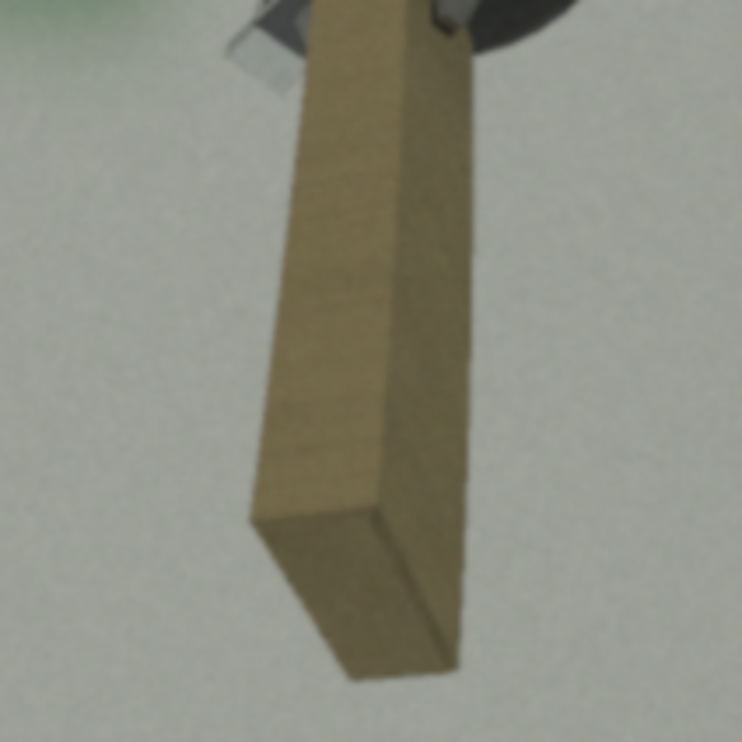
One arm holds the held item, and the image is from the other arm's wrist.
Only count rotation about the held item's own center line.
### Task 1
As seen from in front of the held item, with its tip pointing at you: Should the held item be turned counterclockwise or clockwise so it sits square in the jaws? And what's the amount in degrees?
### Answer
Counterclockwise, 32°
